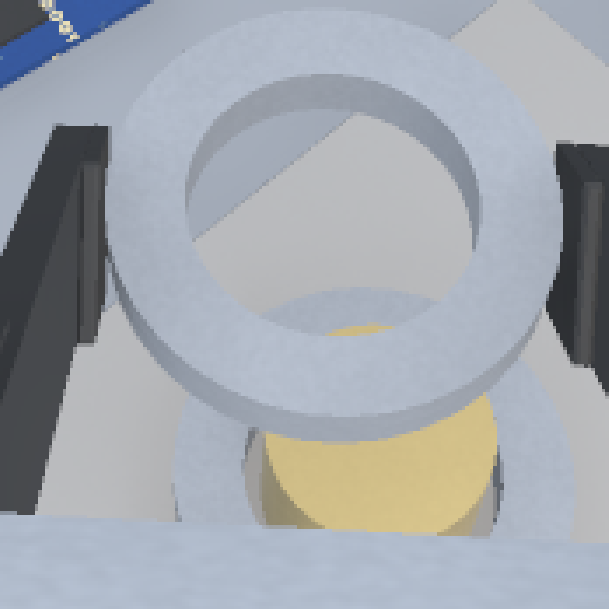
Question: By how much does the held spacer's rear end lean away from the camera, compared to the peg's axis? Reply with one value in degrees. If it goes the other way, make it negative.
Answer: 0

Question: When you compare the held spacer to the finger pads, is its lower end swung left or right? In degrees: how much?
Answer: 0°

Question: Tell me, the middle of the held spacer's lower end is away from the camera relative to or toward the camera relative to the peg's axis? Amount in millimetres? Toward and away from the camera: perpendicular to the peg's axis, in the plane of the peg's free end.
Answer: Away, 9 mm

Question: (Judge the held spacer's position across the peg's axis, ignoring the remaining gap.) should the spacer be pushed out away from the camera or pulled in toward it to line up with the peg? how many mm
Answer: pulled in toward the camera, 9 mm

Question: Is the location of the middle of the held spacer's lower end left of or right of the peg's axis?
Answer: Left

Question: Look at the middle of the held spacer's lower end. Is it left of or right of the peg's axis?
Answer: Left
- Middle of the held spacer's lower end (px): (328, 232)
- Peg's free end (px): (380, 430)
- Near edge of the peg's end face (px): (364, 541)
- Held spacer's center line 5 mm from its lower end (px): (331, 206)
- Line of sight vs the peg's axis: 22°
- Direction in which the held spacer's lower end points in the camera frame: [0.04, 0.54, 0.84]
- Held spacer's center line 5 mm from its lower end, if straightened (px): (331, 205)
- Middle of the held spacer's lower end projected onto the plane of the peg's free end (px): (317, 325)
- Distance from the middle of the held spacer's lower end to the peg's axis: 12 mm
